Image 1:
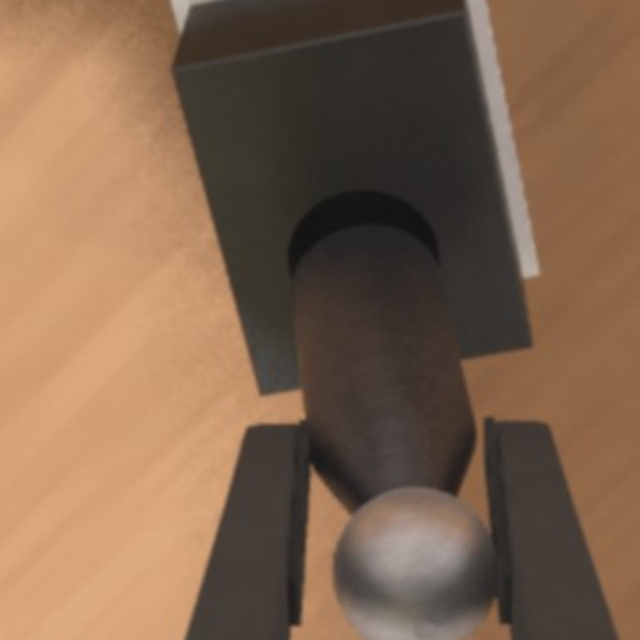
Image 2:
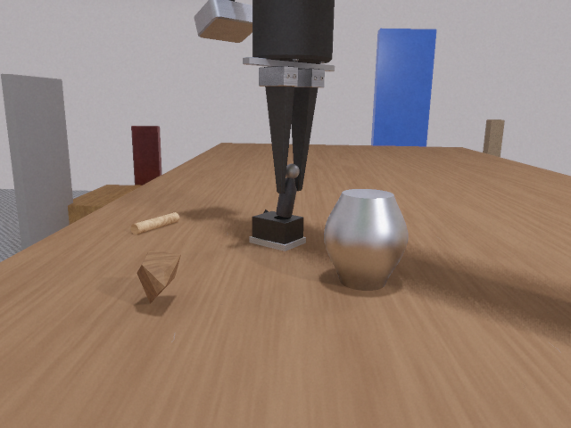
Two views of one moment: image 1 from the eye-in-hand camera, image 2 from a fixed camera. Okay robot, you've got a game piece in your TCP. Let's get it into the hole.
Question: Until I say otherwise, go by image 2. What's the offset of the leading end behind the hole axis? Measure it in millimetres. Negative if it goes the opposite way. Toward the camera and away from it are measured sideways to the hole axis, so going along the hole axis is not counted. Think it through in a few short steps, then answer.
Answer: Image 2: leading end at [283, 215], hole at [282, 217]
Image 1: leading end at [365, 286], hole at [363, 259]
Let g be the gap along the axis, d the offset away from image 2's camera, and s the offset to the right in image 2
s ≈ 1.5 mm
In image 2 it looks 2.4 mm out along the axis: 0.97 g + 0.24 d = 2.4
In image 1 it looks 3.0 mm out along the axis: 0.45 g - 0.68 d + 0.58 s = 3.0
Solving: g = 2.8 mm, d = -1.3 mm
Answer: -1.3
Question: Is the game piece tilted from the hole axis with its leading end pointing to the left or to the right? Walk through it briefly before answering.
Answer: Leading end at [283, 215]
50 mm back along its center line: [292, 167]
If it were straight, that would be at [284, 166]
The difference has a component of 8.1 px to the right
At about 1.01 px/mm, that's 8.1 / 1.01 = 8.0 mm
Its back end leans asin(8.0 / 50) = 9° that way, so its leading end points to the left
Answer: Left
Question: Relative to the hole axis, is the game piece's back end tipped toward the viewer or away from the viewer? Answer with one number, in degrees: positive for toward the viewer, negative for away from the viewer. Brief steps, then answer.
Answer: If it were straight, the game piece would be seen about 76° from end-on
It's seen about 75° from end-on
Its back end leans 76 - 75 = 1° toward the viewer, so its leading end points away from the viewer
Answer: 1
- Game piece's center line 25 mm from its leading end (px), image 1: [390, 427]
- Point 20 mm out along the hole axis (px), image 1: [361, 346]
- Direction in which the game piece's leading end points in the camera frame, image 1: [-0.09, -0.50, 0.86]
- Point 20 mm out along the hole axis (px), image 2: [282, 198]
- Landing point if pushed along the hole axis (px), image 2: [283, 217]
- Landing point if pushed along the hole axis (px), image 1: [365, 274]
